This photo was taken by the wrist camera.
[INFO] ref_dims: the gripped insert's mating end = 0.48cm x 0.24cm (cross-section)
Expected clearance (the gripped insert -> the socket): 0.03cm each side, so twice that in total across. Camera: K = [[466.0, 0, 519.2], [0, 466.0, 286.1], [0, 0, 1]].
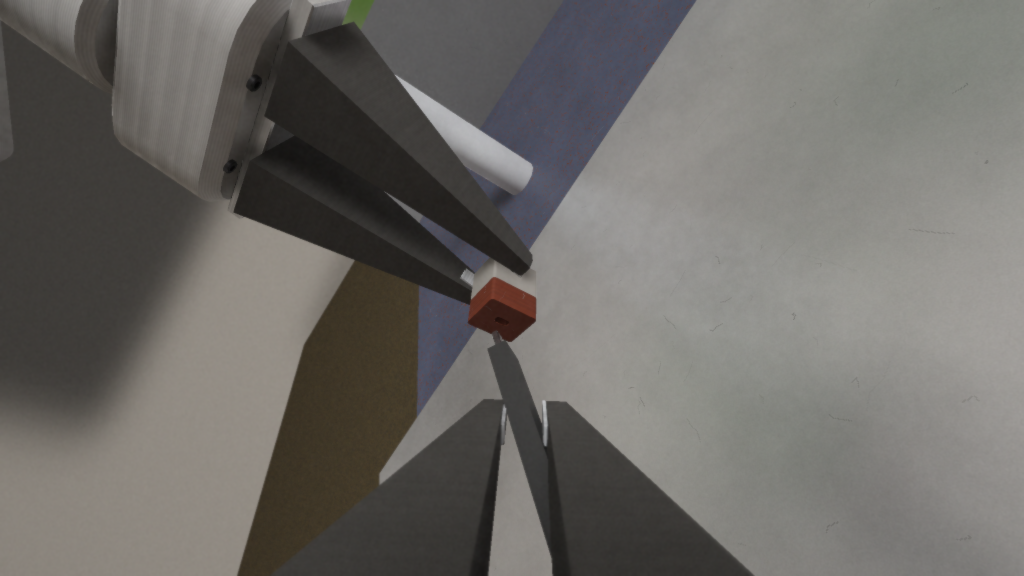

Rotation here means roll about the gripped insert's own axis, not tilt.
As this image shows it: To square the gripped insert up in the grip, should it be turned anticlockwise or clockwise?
Clockwise
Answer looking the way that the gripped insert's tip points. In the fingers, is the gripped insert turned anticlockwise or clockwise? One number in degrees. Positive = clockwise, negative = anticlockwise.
-23
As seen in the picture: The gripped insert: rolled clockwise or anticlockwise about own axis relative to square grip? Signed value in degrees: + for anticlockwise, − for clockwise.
23
